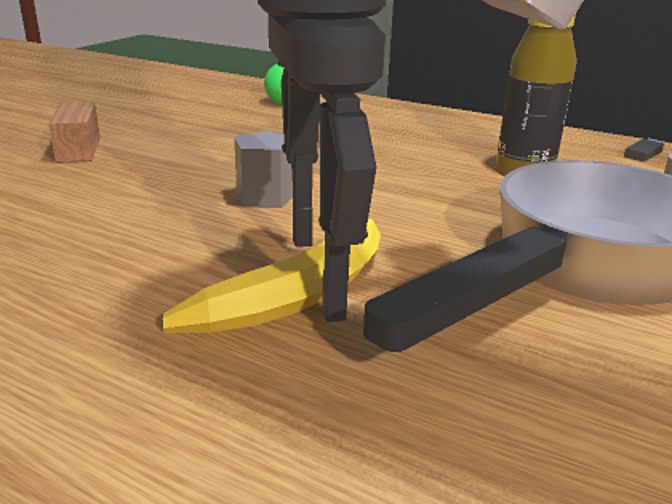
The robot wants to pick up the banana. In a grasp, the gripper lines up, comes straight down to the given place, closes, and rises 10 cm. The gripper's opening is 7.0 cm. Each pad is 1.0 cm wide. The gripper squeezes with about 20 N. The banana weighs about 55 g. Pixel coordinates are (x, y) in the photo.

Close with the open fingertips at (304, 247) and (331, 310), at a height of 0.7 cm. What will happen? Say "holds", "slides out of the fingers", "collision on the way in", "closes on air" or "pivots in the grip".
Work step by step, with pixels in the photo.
Way in: clear.
The fingers overlap it by 1.6 cm from their tips.
Width at the pads: 4.0 cm
Once gripped, the pads press on it about 10° from head-on.
Weight: about 55 g
Center of mass: (307, 271), 0.8 cm horizontally from the middle of where it's gripped
The pads can hold that.
Answer: holds
